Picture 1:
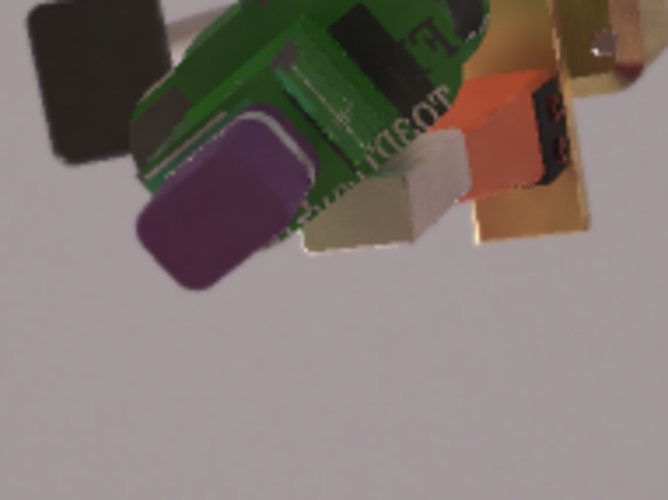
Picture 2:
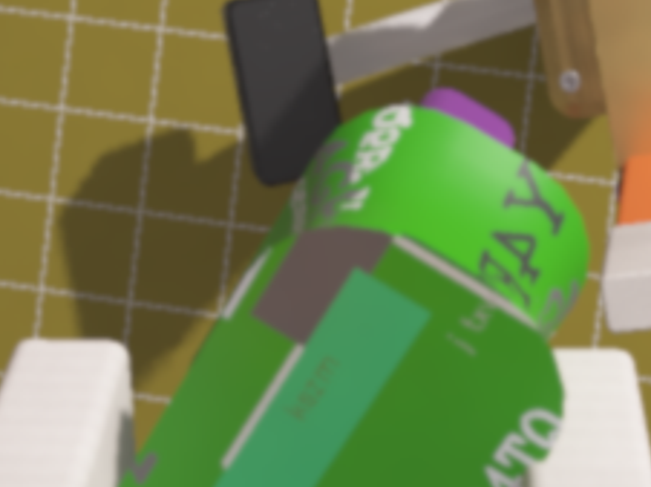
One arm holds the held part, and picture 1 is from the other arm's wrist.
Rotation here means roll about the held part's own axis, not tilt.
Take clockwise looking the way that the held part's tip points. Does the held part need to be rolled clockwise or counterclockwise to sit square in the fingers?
Counterclockwise
